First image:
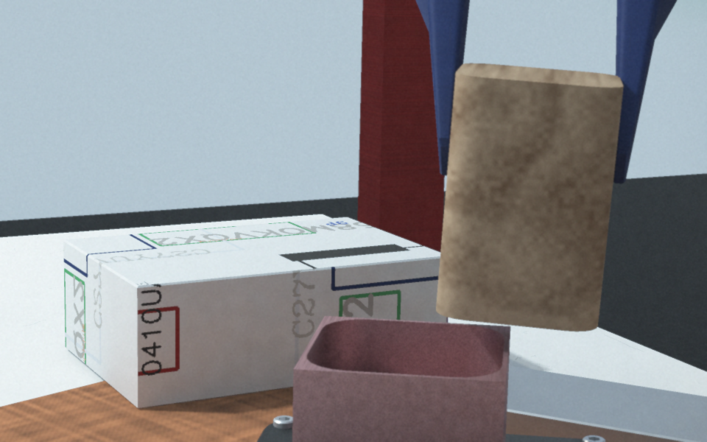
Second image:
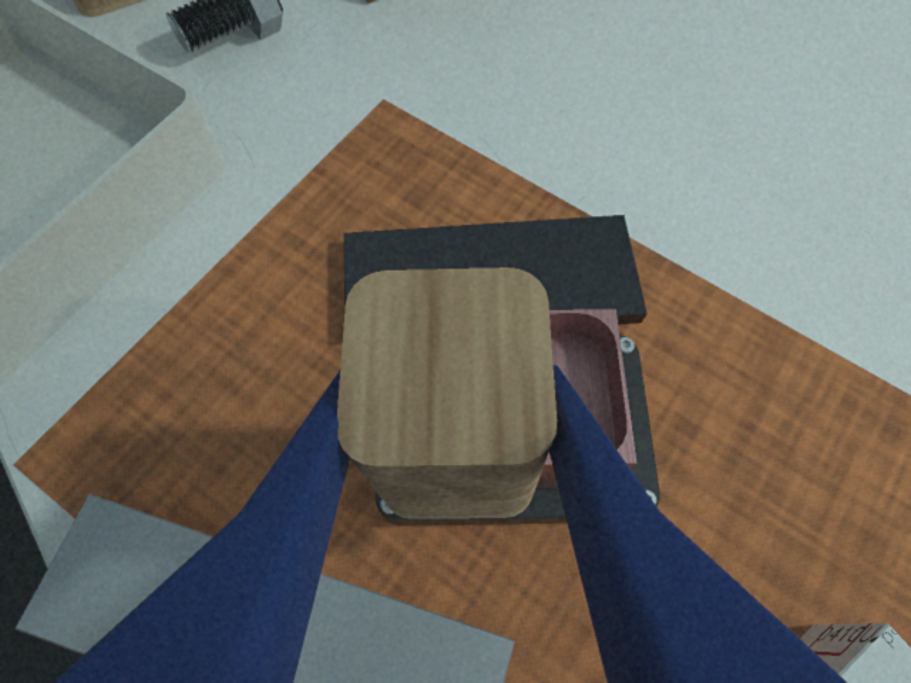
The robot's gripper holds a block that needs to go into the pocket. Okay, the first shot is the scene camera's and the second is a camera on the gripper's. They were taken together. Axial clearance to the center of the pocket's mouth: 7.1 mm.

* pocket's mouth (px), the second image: [544, 383]
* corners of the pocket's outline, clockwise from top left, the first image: [328, 317], [506, 327], [500, 380], [299, 367]
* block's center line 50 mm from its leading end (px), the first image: [535, 123]
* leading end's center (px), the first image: [517, 305]
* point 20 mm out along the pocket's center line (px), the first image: [410, 271]
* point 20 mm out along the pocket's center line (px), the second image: [553, 358]
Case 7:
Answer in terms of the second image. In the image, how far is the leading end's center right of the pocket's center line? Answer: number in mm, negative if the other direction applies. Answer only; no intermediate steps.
-21.1
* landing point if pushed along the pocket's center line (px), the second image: [457, 450]
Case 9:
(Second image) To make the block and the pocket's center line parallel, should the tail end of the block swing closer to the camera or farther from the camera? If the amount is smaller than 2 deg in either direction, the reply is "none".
none
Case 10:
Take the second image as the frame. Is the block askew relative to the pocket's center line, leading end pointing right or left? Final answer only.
right
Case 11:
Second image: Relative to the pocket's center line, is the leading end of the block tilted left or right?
right
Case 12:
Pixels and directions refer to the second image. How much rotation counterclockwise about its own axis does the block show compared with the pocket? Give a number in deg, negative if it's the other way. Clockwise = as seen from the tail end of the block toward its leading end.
-1
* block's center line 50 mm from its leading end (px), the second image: [449, 383]
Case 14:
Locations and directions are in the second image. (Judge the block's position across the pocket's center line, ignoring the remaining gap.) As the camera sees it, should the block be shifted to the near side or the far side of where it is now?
the far side
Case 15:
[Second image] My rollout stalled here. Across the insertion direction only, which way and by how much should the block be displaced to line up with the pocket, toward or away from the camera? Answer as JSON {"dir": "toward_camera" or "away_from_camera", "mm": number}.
{"dir": "away_from_camera", "mm": 27.7}
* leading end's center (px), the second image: [457, 443]
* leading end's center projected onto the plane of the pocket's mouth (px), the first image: [516, 331]
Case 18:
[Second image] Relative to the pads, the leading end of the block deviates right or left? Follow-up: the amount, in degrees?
right, 3 deg
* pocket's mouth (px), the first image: [408, 346]
